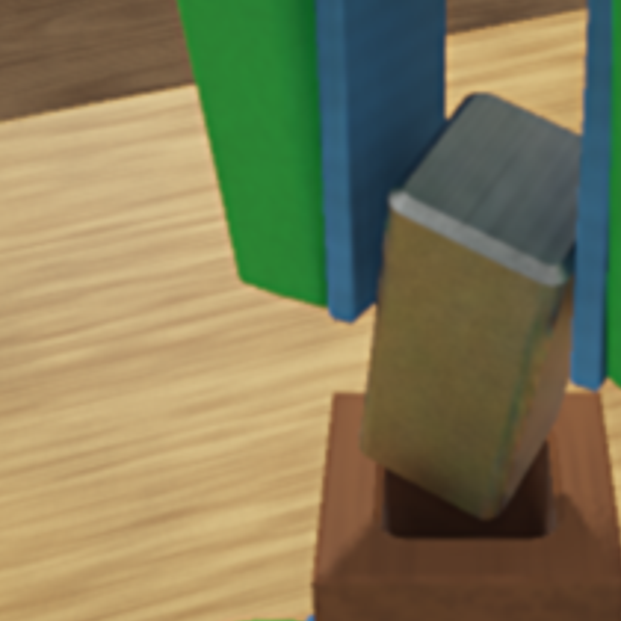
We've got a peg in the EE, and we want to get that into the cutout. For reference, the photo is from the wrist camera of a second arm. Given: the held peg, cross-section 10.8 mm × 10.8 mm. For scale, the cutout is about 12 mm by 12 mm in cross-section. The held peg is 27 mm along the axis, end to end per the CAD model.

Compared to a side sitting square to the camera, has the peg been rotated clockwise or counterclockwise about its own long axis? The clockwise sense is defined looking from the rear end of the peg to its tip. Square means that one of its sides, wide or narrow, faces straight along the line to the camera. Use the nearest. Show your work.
Across its tip, its midline runs from (399, 401) to (519, 464)
Square to the camera, that would run from (391, 417) to (525, 448)
So it's rolled about 17° clockwise
Answer: Clockwise
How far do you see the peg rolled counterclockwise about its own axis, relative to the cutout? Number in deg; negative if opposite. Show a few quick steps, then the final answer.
Across its tip, its midline runs from (399, 401) to (519, 464)
Matched to the cutout, that would run from (390, 427) to (526, 437)
So it's rolled about 27° clockwise
Answer: -27
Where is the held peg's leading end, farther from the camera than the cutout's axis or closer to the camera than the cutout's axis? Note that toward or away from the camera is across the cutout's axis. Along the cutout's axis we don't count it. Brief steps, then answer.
Tip at (458, 432), cutout at (468, 475)
Gap along the axis ≈ 5.3 mm
Pushed straight in, it lands at (458, 492)
Its miss has a component of 17.0 px closer to the camera
Scale that way ≈ 9.28 px/mm
Offset = 17.0 / 9.28 = 1.8 mm
Answer: Closer
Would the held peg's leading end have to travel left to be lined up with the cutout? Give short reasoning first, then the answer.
Tip at (458, 432), cutout at (468, 475)
Gap along the axis ≈ 5.3 mm
Pushed straight in, it lands at (458, 492)
Its miss has a component of 9.6 px left
Scale that way ≈ 14.2 px/mm
Offset = 9.6 / 14.2 = 0.7 mm
Answer: No
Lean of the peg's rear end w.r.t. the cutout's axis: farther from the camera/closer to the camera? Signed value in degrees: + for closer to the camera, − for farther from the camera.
20
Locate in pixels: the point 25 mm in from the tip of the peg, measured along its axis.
(512, 195)
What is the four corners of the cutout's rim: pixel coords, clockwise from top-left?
(386, 423), (548, 423), (558, 533), (379, 533)
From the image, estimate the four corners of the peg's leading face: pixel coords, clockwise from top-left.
(431, 353), (549, 414), (487, 517), (364, 451)
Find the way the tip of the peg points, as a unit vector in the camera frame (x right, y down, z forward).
[-0.11, 0.62, 0.78]
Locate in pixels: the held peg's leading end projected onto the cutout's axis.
(468, 416)
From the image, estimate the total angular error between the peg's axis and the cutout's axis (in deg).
21°
